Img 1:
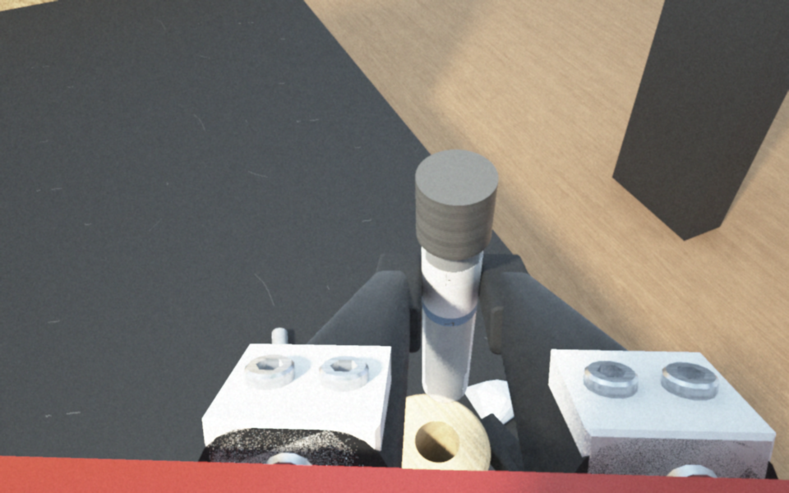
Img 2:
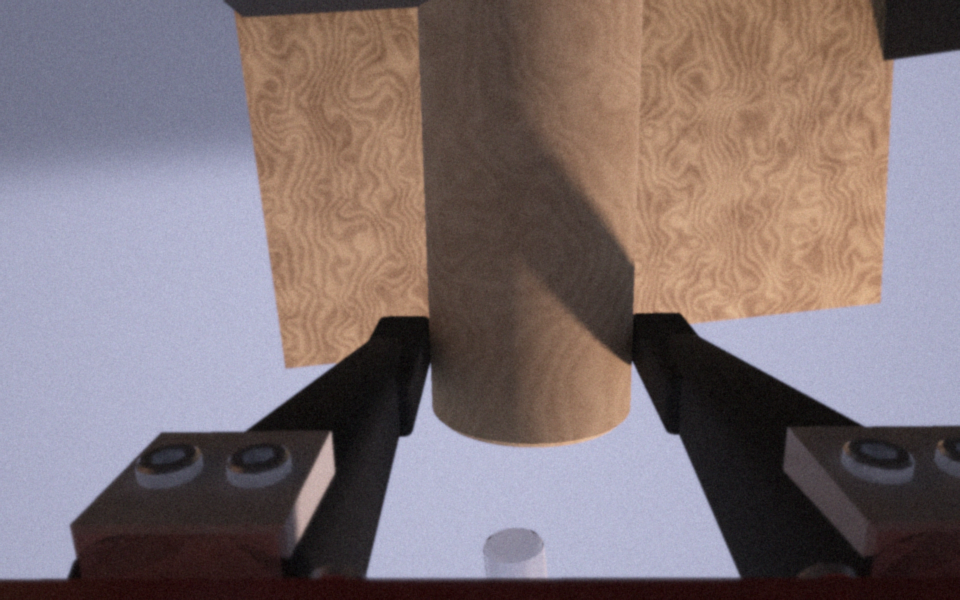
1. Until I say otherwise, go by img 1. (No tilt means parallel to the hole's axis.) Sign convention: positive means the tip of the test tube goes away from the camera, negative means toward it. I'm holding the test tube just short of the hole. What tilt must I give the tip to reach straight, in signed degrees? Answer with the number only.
-5
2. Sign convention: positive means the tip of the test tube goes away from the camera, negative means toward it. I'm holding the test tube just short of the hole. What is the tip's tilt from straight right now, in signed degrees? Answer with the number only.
5
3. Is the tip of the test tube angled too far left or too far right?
Too far right
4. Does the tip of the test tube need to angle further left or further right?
Further left
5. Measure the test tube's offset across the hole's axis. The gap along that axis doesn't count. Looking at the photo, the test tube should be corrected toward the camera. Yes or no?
Yes
